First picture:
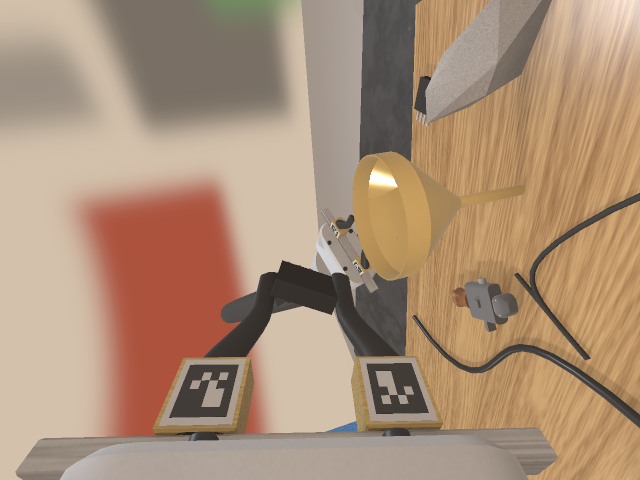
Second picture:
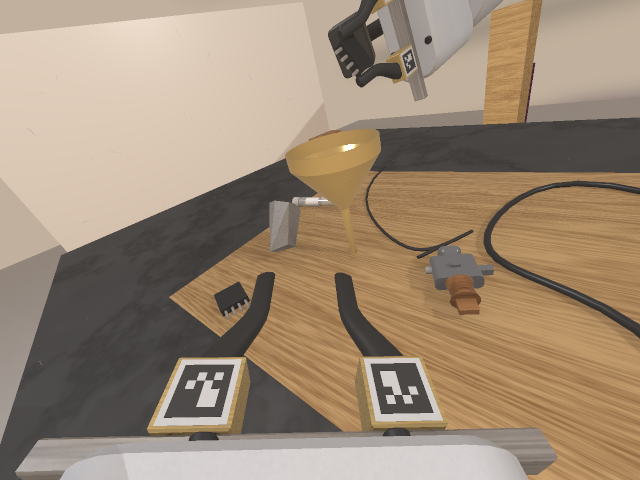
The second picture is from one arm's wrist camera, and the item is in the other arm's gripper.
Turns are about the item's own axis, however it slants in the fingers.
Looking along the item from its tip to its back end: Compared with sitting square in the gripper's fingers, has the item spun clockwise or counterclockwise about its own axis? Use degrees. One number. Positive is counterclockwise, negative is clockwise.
18

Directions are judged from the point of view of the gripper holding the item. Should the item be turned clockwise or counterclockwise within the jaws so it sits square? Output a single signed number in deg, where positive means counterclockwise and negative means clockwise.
18

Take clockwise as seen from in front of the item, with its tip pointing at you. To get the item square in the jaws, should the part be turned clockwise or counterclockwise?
clockwise
